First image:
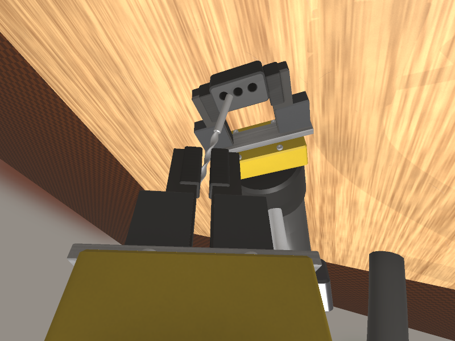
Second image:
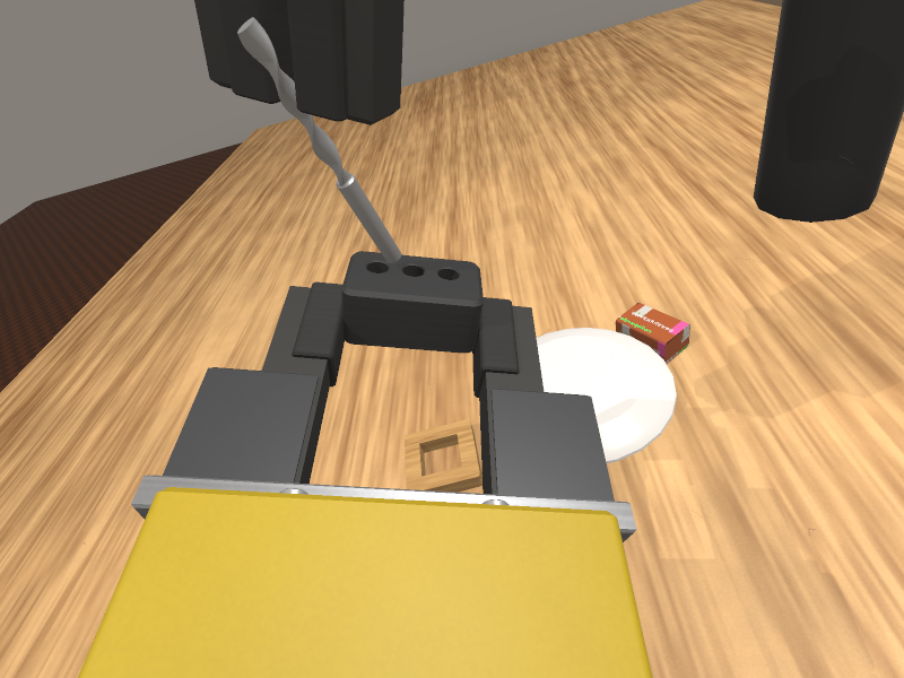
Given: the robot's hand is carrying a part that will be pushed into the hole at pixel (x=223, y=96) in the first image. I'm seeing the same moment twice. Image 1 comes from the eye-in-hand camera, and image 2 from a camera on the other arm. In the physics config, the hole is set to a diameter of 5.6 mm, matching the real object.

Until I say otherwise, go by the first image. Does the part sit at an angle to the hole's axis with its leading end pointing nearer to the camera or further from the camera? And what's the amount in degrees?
25 degrees nearer
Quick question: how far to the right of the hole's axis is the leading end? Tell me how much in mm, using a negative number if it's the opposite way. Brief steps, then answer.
Leading end at x=229, y=95, hole at x=223, y=96
Gap along the axis ≈ 2.7 mm
Pushed straight in, it lands at x=229, y=93
Its miss has a component of 6.0 px to the right
Scale that way ≈ 1.62 px/mm
Offset = 6.0 / 1.62 = 3.7 mm
Final answer: 3.7
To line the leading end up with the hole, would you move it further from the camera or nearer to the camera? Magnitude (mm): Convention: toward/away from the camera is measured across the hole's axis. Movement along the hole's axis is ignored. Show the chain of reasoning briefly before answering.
The first image: leading end at x=229, y=95, hole at x=223, y=96
The second image: leading end at x=394, y=257, hole at x=377, y=266
Let g be the gap along the axis, d the offset away from the first image's camera, and s the offset to the right in the first image
s ≈ 3.7 mm
In the first image it looks -0.3 mm out along the axis: 0.5 g + 0.87 d - 0.02 s = -0.3
In the second image it looks 2.4 mm out along the axis: 0.85 g - 0.49 d - 0.19 s = 2.4
Solving: g = 2.6 mm, d = -1.8 mm
Final answer: 1.8 mm further
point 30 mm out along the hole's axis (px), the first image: x=224, y=125
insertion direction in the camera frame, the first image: [-0.02, -0.73, 0.68]
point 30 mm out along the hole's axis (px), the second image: x=380, y=146
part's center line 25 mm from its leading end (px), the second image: x=346, y=182
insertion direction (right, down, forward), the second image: [-0.12, 0.77, 0.63]
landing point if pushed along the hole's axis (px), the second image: x=393, y=266
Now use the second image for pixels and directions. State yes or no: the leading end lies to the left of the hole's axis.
no
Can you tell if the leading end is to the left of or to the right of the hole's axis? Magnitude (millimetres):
4.1 mm right
